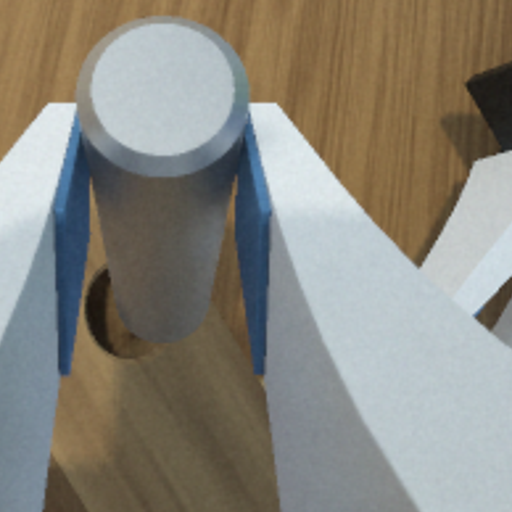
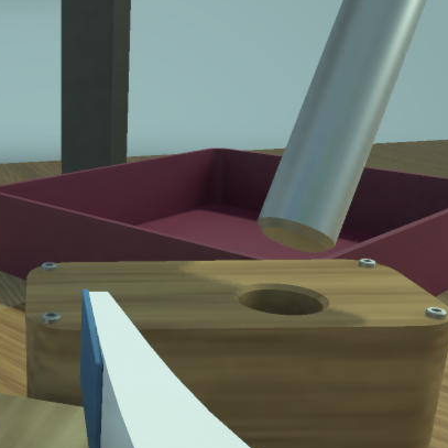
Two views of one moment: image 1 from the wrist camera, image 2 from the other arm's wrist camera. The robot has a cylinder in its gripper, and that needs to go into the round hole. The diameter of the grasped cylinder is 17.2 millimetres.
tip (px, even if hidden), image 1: (162, 297)
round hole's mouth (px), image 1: (131, 310)
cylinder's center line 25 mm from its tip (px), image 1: (162, 265)
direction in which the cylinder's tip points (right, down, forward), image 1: [-0.02, 0.37, 0.93]
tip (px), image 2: (292, 240)
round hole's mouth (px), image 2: (280, 298)
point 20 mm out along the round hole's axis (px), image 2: (289, 211)
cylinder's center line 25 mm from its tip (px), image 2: (332, 137)
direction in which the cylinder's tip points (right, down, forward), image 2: [-0.38, 0.92, -0.09]
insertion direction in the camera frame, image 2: [0.01, 0.94, 0.34]
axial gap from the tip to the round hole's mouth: 13 mm
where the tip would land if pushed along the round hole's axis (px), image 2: (286, 297)
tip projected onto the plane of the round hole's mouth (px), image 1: (124, 305)
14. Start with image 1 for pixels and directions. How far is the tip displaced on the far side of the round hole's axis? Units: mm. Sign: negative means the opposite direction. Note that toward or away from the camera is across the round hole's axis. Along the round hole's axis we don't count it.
-1
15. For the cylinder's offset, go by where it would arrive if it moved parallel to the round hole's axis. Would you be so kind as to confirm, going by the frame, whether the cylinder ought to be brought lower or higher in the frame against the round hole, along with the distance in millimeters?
Lower, 1 mm
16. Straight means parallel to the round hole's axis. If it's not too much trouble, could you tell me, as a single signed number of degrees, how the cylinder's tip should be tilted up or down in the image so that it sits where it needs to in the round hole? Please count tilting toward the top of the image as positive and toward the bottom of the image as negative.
+11°
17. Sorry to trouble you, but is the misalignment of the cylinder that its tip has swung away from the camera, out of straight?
Yes
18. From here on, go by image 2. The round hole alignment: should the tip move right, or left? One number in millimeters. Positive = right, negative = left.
-1
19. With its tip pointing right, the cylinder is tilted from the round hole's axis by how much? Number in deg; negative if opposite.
-14
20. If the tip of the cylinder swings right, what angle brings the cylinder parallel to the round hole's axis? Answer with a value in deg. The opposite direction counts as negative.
+14
